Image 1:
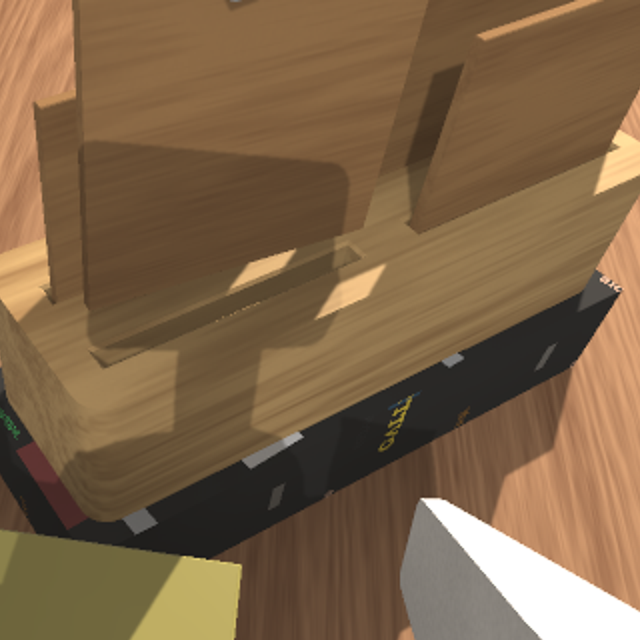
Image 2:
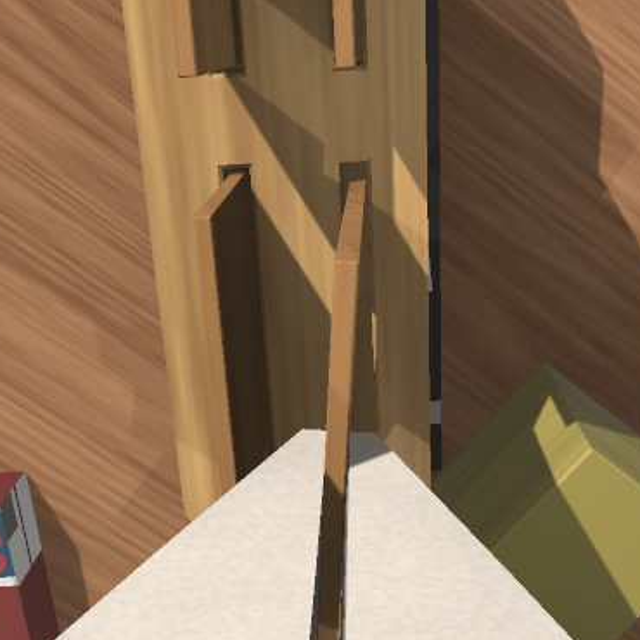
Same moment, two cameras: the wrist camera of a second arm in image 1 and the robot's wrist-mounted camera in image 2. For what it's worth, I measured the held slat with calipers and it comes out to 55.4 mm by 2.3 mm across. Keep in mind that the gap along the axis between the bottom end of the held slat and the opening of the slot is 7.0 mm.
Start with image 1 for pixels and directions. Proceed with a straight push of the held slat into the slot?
Not yet. Roll the held slat 5° counterclockwise, as seen from its tail end. Move the held slat 1.7 mm right and 1.1 mm towards the camera. Then push it straight in.
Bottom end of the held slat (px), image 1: (229, 265)
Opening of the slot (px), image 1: (234, 300)
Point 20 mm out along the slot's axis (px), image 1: (247, 207)
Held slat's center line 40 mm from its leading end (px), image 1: (262, 30)
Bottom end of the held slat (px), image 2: (348, 354)
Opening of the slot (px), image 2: (359, 337)
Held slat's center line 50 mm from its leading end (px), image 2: (336, 483)
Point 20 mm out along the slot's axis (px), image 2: (359, 377)
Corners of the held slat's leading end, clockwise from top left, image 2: (350, 179), (365, 180), (346, 507), (333, 506)
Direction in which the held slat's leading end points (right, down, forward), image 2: [0.06, -0.37, 0.93]
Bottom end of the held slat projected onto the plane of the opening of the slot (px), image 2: (348, 341)
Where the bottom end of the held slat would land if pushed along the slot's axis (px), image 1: (225, 295)

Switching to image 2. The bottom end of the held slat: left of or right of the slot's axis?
Left

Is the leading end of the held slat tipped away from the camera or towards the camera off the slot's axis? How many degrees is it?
Away, 1°
